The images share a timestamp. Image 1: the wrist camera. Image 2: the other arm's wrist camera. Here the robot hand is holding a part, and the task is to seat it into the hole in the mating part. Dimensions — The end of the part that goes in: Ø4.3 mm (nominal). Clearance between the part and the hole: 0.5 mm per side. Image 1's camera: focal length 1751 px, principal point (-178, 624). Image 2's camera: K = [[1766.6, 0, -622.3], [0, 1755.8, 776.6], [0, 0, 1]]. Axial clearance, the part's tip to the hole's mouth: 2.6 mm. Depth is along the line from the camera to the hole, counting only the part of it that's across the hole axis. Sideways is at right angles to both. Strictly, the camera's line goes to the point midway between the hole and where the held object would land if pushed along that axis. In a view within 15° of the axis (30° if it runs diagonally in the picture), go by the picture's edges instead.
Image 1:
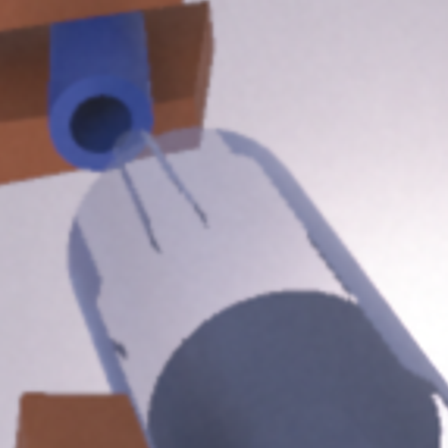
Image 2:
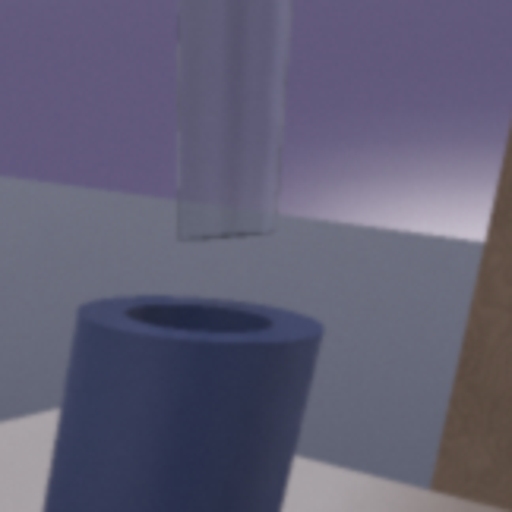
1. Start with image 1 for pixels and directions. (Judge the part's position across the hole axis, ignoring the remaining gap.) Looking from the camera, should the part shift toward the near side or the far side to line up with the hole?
Near side
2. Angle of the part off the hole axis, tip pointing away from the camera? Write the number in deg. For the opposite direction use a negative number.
6
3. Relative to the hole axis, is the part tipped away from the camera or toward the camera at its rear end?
toward
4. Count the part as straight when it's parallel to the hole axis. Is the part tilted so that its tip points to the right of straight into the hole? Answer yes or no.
no
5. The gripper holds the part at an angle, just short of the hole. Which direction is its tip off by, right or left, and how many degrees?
Left, 8 degrees
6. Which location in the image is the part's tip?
(134, 150)
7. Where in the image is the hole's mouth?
(100, 124)
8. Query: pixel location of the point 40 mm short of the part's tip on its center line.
(245, 354)
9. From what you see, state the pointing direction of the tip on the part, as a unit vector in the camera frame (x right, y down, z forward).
[-0.03, -0.55, 0.84]
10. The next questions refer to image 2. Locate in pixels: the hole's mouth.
(198, 317)
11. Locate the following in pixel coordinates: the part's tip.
(225, 236)
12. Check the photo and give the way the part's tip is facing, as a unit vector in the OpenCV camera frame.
[0.10, 0.95, 0.29]
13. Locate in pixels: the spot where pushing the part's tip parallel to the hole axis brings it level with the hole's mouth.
(211, 304)
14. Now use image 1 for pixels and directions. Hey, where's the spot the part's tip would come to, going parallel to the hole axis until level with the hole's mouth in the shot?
(133, 136)
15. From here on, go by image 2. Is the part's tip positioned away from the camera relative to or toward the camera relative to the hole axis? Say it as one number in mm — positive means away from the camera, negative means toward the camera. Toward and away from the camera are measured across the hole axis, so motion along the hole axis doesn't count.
2.9
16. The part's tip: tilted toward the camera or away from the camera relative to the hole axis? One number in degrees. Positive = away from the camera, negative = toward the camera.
-6
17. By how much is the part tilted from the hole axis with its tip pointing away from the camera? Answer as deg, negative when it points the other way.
-6
